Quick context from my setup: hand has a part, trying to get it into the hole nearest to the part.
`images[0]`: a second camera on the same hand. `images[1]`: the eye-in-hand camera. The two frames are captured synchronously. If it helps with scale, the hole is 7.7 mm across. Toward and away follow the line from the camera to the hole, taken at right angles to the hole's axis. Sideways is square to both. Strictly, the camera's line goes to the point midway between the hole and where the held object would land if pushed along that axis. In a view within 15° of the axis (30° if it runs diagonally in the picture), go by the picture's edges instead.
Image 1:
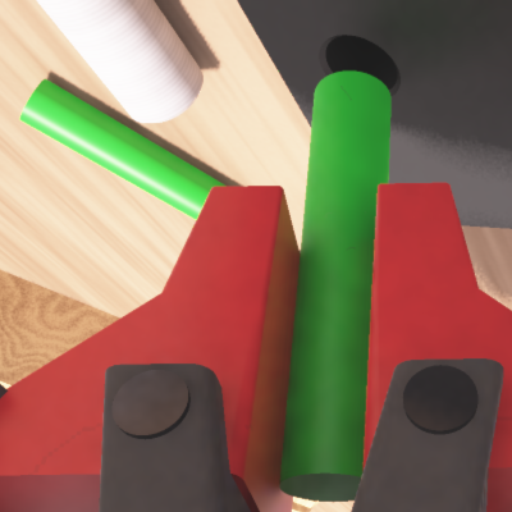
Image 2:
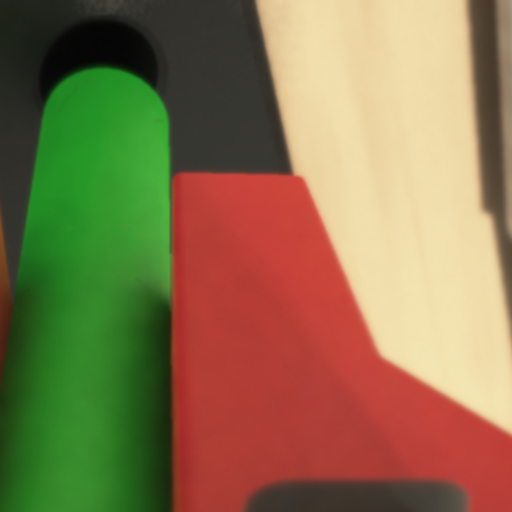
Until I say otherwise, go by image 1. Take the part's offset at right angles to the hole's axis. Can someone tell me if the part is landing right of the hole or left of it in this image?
It's landing right of it.
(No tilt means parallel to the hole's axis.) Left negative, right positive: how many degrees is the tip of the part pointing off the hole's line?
-16°
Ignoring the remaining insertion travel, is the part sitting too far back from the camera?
No.
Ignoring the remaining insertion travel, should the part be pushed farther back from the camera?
Yes.
